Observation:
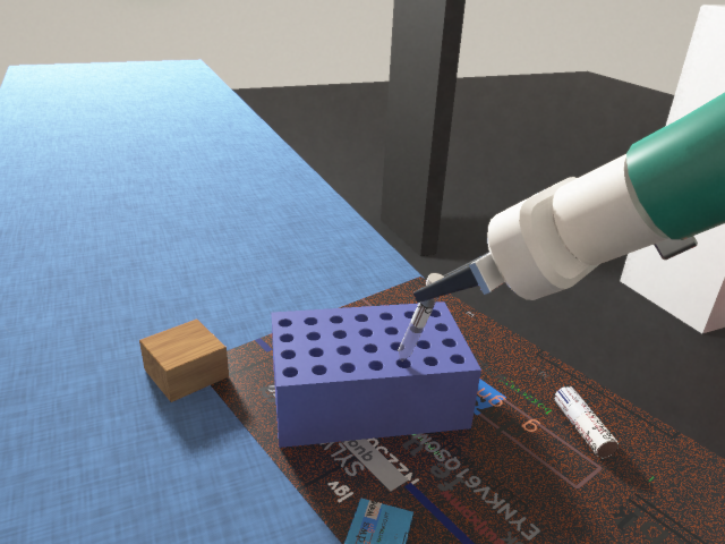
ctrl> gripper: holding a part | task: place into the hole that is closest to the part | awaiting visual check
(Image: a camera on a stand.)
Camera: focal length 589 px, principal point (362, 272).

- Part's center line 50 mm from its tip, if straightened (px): (405, 310)
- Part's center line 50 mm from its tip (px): (419, 319)
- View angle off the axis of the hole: 52.2°
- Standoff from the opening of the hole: 1.7 mm
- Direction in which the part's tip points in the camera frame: [-0.25, 0.74, 0.62]
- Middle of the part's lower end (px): (401, 360)
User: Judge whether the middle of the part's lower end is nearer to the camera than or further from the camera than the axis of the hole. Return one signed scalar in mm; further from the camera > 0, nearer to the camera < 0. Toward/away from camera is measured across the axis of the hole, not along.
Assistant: 1.8
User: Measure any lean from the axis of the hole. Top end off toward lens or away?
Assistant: toward
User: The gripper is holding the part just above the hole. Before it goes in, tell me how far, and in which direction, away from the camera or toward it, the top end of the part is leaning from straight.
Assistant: 9.1 degrees, toward the camera
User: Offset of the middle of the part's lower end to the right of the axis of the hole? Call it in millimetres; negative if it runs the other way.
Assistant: -2.3
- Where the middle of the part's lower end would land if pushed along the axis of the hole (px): (401, 361)
